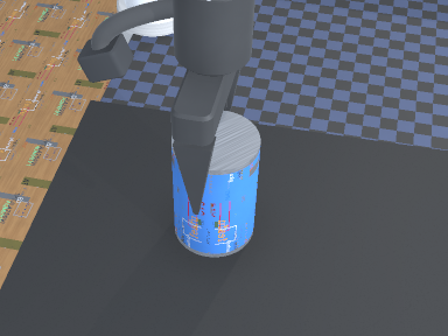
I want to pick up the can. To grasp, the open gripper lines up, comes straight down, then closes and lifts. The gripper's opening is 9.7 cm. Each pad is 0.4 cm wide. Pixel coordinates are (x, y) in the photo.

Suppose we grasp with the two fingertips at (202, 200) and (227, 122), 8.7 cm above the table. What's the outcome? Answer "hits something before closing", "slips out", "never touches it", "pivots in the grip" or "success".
success
